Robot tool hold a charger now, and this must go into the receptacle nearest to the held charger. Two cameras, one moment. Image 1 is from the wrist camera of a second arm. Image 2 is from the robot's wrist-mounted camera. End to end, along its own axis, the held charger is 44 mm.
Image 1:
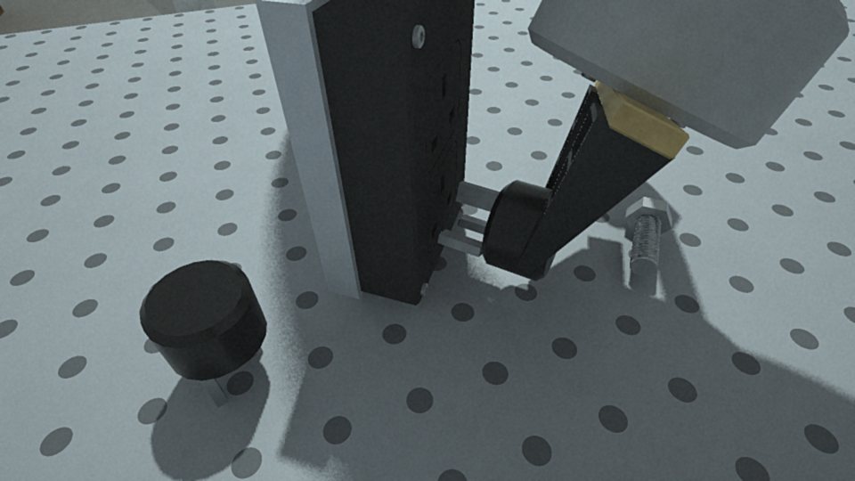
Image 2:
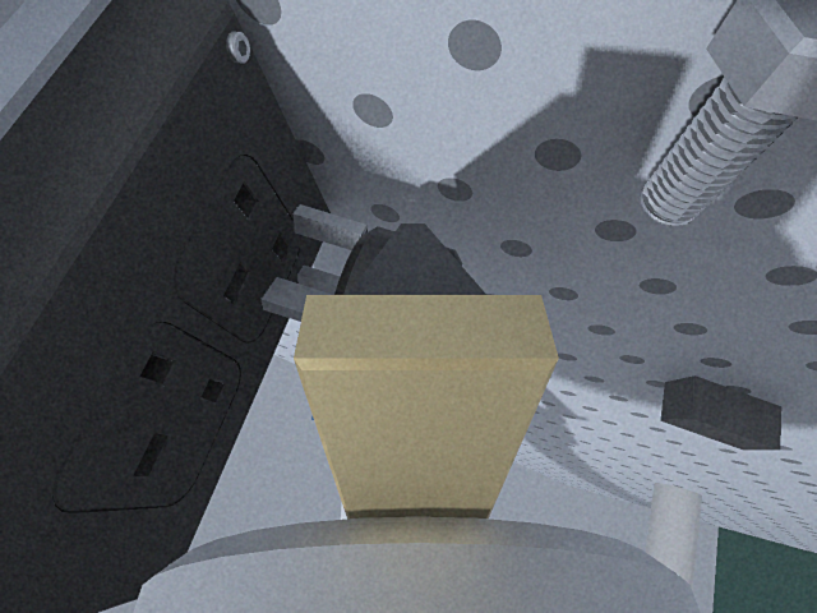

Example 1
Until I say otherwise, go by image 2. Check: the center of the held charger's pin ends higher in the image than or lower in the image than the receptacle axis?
Lower

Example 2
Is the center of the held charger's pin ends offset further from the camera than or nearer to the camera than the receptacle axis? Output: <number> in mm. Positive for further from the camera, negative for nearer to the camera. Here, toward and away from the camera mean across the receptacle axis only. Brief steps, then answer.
Image 2: tip at (282, 272), receptacle at (250, 257)
Image 1: tip at (455, 207), receptacle at (442, 196)
Let g be the gap along the axis, d the offset away from image 2's camera, and s the offset downward in image 2
s ≈ 1.7 mm
In image 2 it looks 8.4 mm out along the axis: 0.84 g + 0.55 d = 8.4
In image 1 it looks 3.2 mm across the axis (down is positive): 0.87 d - 0.49 s = 3.2
Solving: g = 7.0 mm, d = 4.6 mm
=> 4.6

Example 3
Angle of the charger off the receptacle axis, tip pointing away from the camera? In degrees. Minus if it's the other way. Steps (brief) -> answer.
Tip at (282, 272)
10 mm back along its center line: (317, 283)
If it were straight, that would be at (316, 281)
The difference has a component of 2.4 px further from the camera
At about 1.65 px/mm, that's 2.4 / 1.65 = 1.5 mm
Its tail end leans asin(1.5 / 10) = 9° that way, so its tip points nearer to the camera
=> -9

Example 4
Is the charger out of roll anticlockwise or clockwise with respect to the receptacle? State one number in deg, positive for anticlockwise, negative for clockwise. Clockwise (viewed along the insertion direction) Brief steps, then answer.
Across its tip, its midline runs from (260, 304) to (300, 244)
Matched to the receptacle, that would run from (263, 311) to (299, 235)
So it's rolled about 20° clockwise
=> -20

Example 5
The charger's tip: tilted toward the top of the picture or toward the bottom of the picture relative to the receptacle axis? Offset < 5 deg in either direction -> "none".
none

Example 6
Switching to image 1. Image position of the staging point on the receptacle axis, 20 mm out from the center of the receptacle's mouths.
(487, 205)

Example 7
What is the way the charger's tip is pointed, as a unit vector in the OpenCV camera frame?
[-0.88, -0.31, 0.35]

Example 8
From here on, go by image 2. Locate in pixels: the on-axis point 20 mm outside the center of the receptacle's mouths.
(321, 275)

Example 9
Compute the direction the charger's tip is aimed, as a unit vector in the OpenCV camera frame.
[-0.95, -0.30, 0.07]

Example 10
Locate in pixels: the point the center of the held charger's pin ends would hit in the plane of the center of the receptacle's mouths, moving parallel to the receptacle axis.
(258, 266)

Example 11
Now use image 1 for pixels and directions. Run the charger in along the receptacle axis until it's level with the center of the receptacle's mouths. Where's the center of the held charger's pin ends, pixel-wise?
(439, 203)

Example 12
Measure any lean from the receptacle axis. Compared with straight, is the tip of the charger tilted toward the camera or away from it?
The tip is tilted 7° away from the camera.

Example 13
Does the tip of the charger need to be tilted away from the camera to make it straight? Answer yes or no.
no
